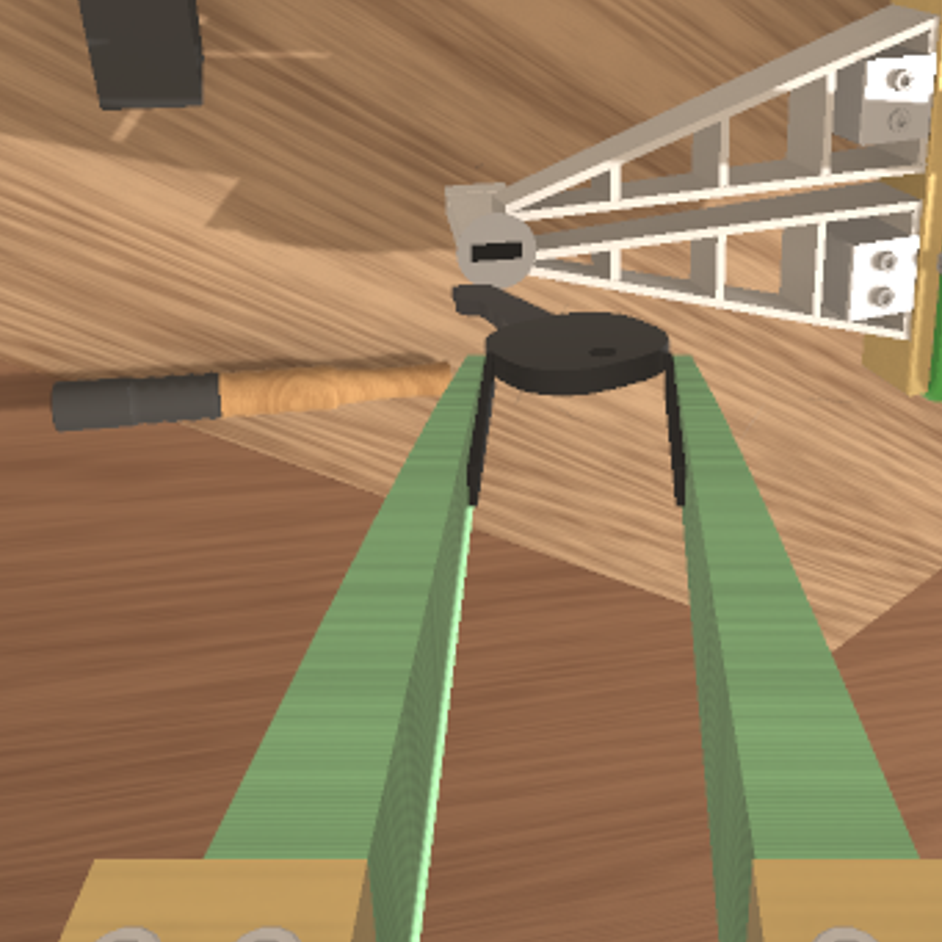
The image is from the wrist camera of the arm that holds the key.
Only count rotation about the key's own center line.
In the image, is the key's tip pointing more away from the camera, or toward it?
away
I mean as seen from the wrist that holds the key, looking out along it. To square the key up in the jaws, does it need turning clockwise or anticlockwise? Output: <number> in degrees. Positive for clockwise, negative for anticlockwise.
3
